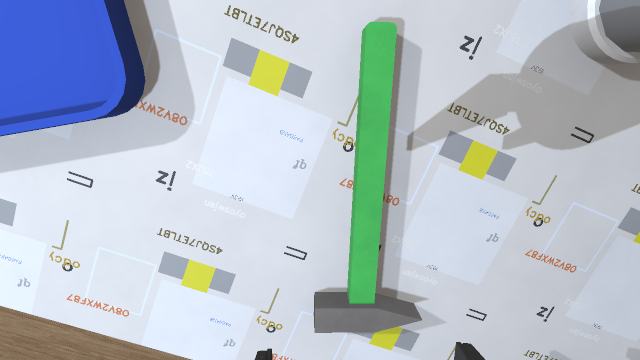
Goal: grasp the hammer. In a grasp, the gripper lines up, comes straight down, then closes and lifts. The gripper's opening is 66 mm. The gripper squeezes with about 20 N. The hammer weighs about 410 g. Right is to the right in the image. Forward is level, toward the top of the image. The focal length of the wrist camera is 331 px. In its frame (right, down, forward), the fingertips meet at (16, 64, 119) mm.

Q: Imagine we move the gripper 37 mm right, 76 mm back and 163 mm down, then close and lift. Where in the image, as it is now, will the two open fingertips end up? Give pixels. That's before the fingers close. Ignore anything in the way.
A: (333, 285) and (406, 283)

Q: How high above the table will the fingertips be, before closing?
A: 9 mm

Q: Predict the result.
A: It's held firmly, and lifts cleanly.

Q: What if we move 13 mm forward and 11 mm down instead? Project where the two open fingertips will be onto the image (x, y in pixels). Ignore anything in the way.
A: (274, 308) and (445, 303)
